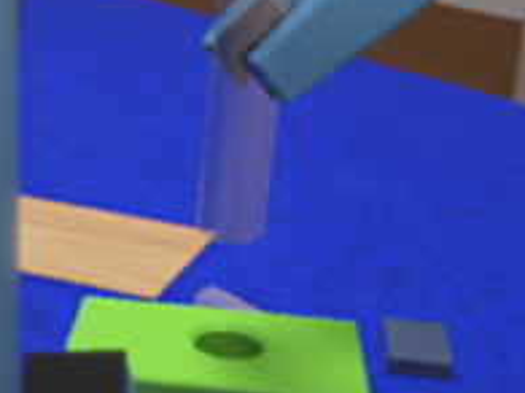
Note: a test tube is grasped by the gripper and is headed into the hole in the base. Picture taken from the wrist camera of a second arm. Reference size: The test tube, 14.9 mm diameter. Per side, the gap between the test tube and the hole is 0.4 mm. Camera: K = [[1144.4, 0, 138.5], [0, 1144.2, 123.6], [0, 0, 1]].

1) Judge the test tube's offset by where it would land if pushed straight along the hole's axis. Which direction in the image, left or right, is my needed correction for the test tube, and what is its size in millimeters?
Right, 1.8 mm

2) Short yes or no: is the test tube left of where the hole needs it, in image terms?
Yes

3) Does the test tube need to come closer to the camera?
Yes.

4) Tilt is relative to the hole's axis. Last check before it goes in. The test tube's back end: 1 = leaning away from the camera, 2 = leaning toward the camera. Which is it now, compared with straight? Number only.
2

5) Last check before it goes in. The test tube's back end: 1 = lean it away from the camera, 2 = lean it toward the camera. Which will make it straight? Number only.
1

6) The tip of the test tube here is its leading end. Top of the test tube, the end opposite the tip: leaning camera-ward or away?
Camera-ward
